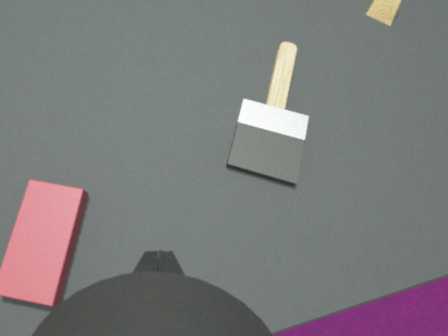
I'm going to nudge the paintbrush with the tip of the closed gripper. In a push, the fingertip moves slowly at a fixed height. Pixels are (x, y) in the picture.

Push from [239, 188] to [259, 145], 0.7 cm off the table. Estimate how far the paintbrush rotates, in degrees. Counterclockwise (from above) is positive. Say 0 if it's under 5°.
0
